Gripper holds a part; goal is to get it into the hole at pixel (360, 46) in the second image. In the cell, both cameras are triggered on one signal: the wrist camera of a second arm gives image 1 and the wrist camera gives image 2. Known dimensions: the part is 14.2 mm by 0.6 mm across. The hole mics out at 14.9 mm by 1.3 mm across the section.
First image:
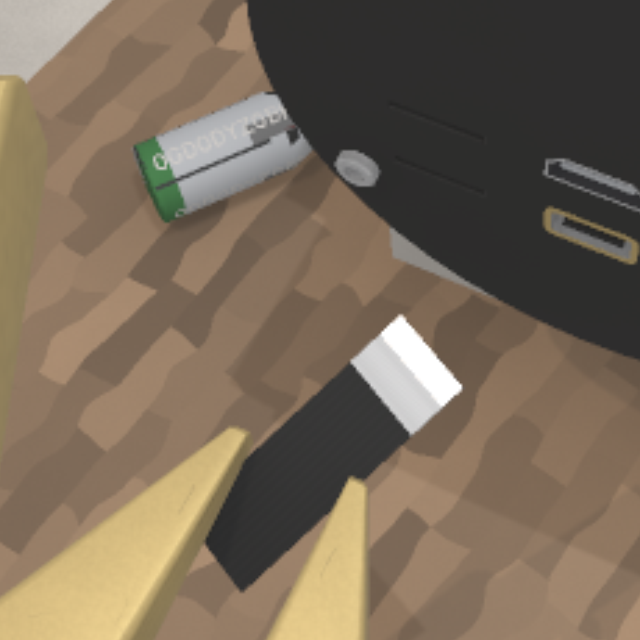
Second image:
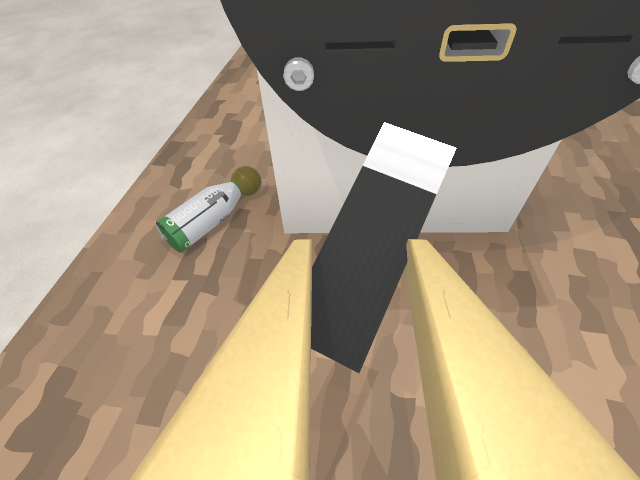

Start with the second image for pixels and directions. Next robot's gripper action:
Tilt the part's tail end 32° to the right and 15° nearer to the camera, pivoting on its tip. Roll it 3° anticlockwise, as seen from its tail end. Move the part 7.6 mm to the left and 9.4 mm nearer to the camera. Then push it straight in.

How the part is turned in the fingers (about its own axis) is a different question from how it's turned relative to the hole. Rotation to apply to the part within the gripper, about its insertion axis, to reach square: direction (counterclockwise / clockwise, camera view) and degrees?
clockwise, 5°

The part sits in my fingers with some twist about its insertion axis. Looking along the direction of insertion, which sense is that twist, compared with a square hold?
Counterclockwise
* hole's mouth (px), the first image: x=438, y=176
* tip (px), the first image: x=431, y=351
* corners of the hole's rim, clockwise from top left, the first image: x=394, y=156, x=483, y=191, x=483, y=196, x=394, y=161
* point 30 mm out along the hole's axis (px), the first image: x=346, y=339
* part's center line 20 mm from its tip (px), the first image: x=330, y=445
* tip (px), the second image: x=419, y=135
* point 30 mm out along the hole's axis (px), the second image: x=370, y=123
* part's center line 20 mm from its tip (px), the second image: x=376, y=227
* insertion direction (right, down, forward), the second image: [0.02, -0.77, 0.64]
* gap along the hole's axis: 23.7 mm
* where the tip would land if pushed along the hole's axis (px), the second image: x=402, y=76
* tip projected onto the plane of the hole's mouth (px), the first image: x=499, y=223
